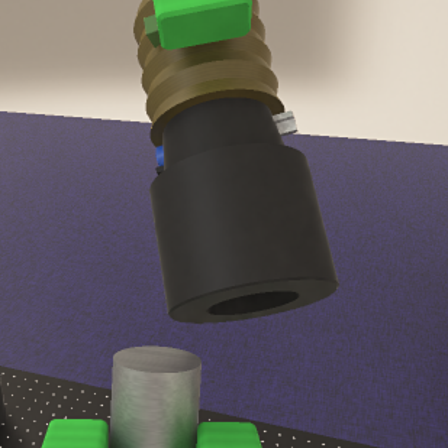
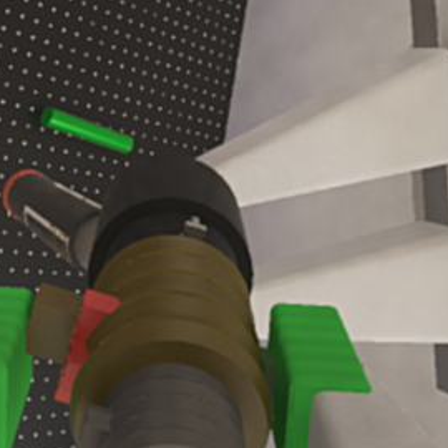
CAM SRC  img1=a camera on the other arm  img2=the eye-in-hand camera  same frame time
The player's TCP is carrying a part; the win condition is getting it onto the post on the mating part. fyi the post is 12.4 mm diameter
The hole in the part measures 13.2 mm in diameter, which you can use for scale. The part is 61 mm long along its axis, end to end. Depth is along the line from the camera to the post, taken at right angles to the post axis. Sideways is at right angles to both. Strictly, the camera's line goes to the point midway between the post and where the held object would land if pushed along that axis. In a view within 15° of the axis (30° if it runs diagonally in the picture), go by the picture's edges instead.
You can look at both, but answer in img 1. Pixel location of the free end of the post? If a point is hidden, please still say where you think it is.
[157, 358]
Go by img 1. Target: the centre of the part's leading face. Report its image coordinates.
[252, 303]
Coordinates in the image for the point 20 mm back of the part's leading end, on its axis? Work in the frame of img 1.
[227, 176]
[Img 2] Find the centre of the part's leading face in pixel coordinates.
[170, 221]
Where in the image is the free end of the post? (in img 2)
[161, 284]
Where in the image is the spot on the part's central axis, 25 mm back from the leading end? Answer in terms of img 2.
[170, 297]
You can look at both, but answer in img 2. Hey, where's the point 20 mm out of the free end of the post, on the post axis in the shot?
[212, 318]
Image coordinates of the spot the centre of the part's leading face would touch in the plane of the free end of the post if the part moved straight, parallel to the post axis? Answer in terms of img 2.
[151, 213]
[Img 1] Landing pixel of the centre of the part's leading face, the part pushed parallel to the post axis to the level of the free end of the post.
[249, 361]
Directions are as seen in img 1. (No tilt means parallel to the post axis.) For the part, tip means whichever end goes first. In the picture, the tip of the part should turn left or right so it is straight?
left
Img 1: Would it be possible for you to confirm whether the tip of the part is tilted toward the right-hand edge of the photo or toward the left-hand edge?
It is tilted toward the right-hand edge.
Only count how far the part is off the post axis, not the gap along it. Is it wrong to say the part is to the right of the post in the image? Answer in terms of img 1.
No
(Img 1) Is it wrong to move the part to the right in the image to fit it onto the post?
Yes
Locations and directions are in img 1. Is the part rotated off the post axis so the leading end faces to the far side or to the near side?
near side
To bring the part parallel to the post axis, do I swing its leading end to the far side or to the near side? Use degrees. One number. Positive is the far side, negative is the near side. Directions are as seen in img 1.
+24
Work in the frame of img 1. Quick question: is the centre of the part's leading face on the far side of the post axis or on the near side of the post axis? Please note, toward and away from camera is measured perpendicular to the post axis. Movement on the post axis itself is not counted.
far side
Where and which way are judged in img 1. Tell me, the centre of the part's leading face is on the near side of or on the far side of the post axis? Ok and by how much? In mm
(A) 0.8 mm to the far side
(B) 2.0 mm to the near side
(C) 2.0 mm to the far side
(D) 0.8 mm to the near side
C
